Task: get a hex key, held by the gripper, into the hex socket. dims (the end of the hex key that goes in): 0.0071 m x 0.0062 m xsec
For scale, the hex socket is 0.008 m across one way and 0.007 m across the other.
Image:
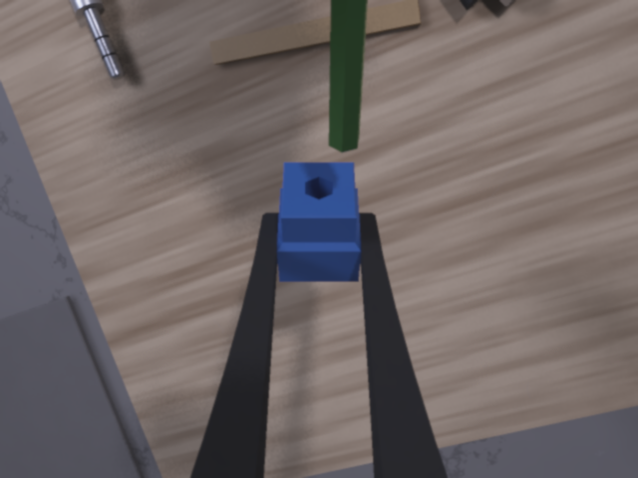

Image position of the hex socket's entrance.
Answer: (319, 188)
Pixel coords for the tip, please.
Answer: (344, 143)
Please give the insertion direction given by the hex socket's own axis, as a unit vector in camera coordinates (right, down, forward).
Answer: [0.00, 0.64, 0.77]
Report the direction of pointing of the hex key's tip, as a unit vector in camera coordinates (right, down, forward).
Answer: [0.00, 0.67, 0.74]
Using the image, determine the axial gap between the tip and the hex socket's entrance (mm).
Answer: 21.5 mm
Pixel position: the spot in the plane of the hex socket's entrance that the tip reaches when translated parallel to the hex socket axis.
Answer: (341, 211)
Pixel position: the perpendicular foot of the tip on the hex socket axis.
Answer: (319, 119)
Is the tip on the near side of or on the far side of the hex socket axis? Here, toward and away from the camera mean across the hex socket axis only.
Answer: Near side
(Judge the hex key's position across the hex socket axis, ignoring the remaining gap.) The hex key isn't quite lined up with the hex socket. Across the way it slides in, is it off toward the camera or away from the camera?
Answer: toward
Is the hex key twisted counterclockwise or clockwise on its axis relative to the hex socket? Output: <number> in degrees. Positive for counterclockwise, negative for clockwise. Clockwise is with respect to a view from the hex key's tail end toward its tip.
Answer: -9
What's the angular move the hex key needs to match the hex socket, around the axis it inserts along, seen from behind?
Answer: 9 degrees counterclockwise
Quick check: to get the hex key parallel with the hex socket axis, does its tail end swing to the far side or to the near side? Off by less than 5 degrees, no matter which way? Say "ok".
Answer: ok
